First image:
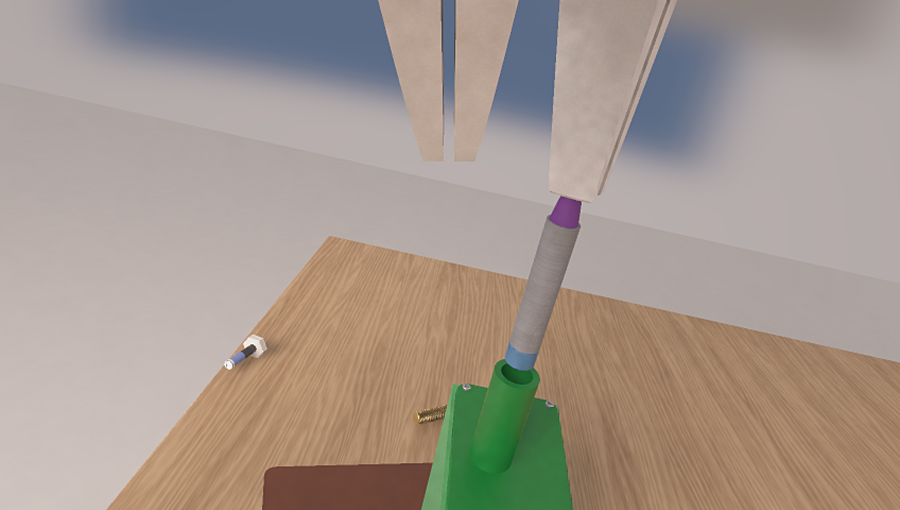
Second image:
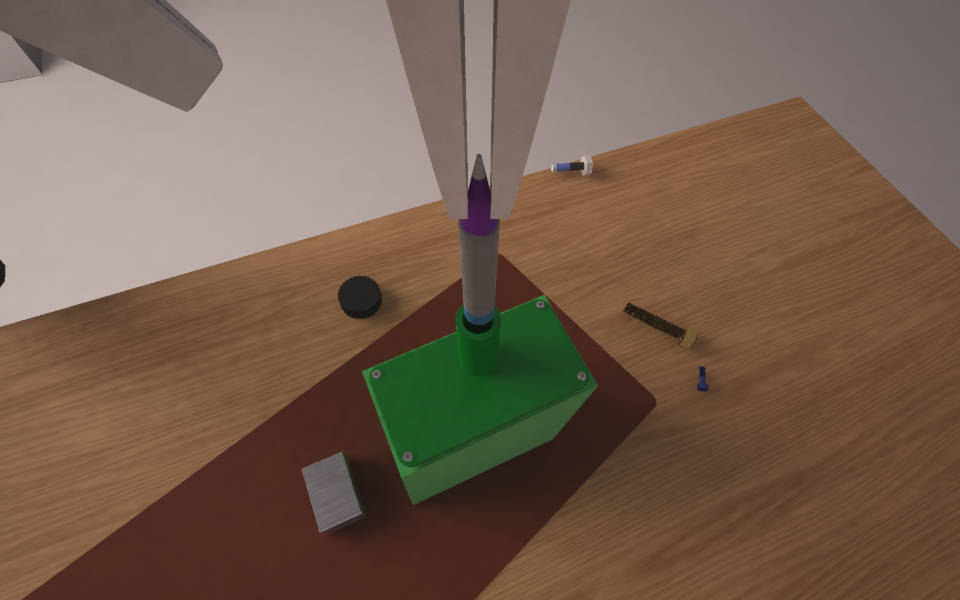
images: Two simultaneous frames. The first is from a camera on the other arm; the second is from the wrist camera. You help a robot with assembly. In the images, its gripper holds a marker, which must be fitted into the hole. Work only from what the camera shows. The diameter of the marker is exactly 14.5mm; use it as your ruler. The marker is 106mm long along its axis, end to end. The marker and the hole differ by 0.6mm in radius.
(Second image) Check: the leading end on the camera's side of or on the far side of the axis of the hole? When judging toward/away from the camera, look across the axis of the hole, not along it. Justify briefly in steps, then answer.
The second image: leading end at (479, 312), hole at (478, 319)
The first image: leading end at (519, 362), hole at (517, 373)
Let g be the gap along the axis, d the offset away from the second image's camera, and s the offset to the right in the second image
s ≈ 0.5 mm
In the second image it looks 3.4 mm out along the axis: 0.42 g + 0.91 d = 3.4
In the first image it looks 5.3 mm out along the axis: 0.81 g + 0.12 d + 0.57 s = 5.3
Solving: g = 6.1 mm, d = 0.9 mm
Answer: Far side

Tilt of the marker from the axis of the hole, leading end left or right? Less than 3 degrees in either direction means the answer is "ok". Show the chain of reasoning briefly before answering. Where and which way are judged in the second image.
Leading end at (479, 312)
50 mm back along its center line: (479, 257)
If it were straight, that would be at (479, 257)
The difference has a component of 0.0 px right
At about 2.55 px/mm, that's 0.0 / 2.55 = 0.0 mm
Its rear end leans asin(0.0 / 50) = 0° that way
Answer: ok
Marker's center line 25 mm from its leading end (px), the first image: (533, 318)
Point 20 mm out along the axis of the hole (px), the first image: (528, 339)
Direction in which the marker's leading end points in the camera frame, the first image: [-0.20, 0.87, 0.44]
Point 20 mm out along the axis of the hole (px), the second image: (478, 300)
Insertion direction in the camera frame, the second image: [0.00, 0.45, 0.89]
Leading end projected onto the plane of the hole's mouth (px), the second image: (479, 317)
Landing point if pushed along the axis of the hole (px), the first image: (515, 372)

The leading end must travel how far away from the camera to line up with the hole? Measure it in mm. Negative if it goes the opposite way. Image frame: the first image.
-0.6

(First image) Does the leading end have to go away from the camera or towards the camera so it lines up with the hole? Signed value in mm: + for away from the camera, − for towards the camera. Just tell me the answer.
-0.6
